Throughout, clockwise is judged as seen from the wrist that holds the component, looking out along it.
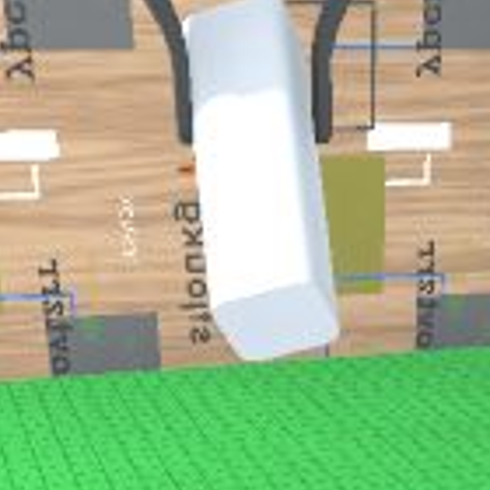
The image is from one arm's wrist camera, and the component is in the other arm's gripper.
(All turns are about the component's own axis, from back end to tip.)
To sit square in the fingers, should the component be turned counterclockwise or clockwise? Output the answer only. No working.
Counterclockwise
